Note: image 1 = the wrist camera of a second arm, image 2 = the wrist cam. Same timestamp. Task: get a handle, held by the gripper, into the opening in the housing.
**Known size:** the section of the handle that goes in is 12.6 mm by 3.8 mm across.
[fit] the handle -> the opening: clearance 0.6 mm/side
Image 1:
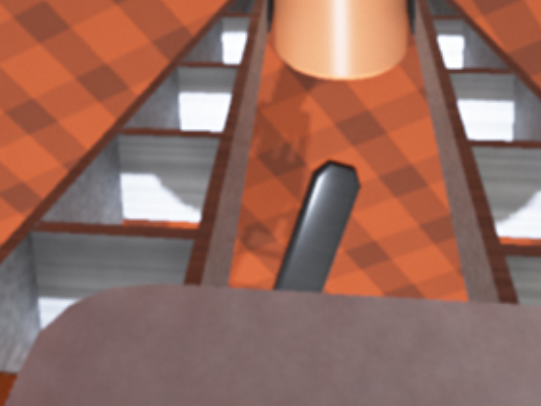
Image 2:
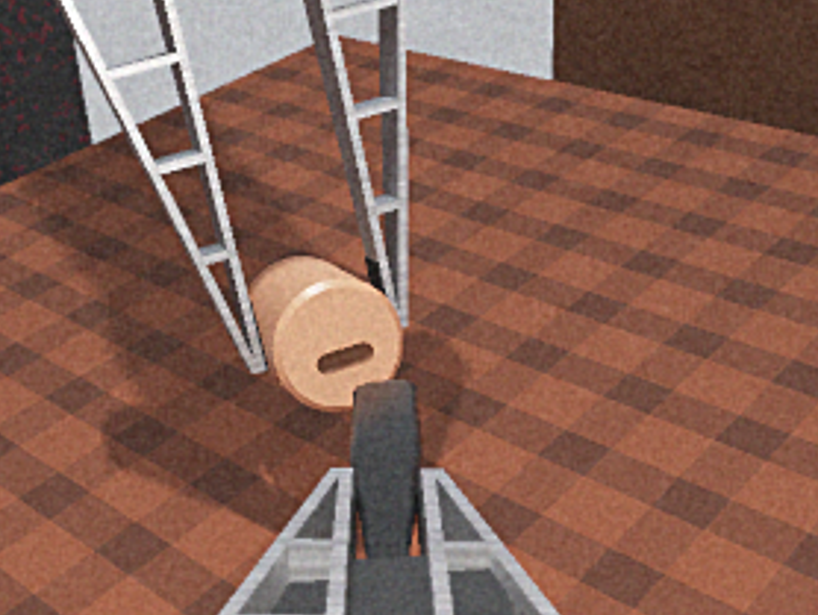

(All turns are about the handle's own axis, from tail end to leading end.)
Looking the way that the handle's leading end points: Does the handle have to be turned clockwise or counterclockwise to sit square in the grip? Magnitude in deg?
clockwise, 5.4 degrees

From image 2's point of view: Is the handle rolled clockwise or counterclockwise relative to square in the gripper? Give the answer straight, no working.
counterclockwise
